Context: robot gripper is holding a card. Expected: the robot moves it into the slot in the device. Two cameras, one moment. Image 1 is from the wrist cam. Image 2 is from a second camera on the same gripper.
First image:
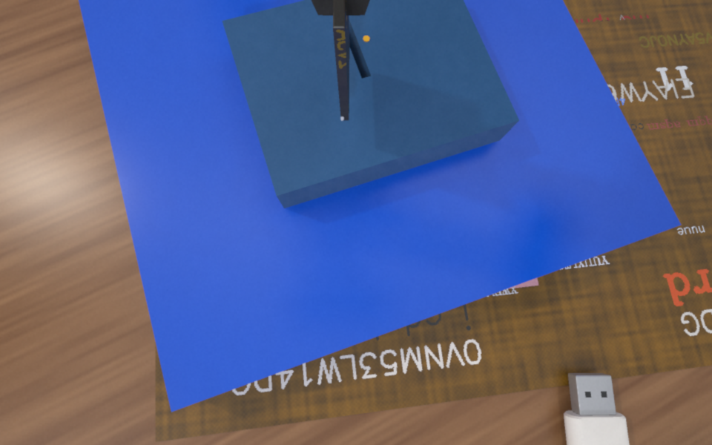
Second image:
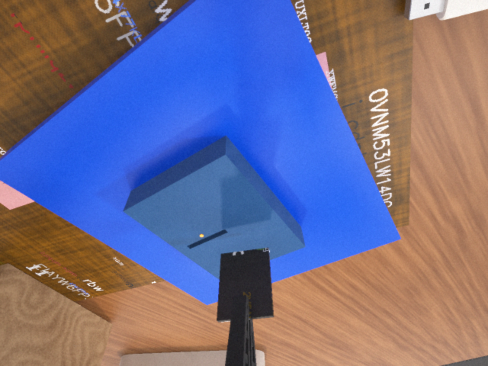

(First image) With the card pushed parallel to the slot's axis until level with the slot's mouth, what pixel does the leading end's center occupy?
x=345, y=100
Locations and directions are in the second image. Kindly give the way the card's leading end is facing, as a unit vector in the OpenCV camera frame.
[0.00, -0.71, 0.71]
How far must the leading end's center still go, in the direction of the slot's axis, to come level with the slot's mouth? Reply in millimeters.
9.6 mm
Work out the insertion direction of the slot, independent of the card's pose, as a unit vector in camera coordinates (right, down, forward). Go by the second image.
[-0.02, -0.67, 0.74]
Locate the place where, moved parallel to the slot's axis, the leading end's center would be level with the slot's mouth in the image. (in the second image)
x=244, y=235
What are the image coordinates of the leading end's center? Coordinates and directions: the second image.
x=244, y=251
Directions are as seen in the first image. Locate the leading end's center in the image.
x=345, y=80
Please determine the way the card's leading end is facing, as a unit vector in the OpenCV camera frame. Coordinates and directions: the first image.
[0.00, 0.25, 0.97]
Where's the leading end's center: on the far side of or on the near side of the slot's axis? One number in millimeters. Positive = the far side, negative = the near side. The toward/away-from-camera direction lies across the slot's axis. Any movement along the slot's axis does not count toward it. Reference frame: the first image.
-19.6
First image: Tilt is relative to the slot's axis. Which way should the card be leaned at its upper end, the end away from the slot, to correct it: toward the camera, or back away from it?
Toward the camera
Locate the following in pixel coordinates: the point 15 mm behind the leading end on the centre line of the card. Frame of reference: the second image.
x=244, y=280
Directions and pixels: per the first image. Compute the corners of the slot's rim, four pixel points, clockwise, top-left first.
x=335, y=10, x=344, y=8, x=371, y=75, x=361, y=78
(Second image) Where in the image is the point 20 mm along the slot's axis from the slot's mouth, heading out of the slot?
x=203, y=274
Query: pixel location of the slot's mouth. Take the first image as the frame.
x=353, y=42
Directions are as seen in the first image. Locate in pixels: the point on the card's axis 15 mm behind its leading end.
x=343, y=40
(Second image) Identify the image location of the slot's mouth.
x=206, y=239
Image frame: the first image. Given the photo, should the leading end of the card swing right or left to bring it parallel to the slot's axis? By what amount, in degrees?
3° left
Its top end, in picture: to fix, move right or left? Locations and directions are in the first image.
right
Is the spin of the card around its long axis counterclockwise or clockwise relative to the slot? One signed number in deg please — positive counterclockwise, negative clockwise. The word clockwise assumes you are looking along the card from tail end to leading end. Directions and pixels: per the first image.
-19
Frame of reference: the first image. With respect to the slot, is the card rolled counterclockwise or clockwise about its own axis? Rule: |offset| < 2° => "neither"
clockwise
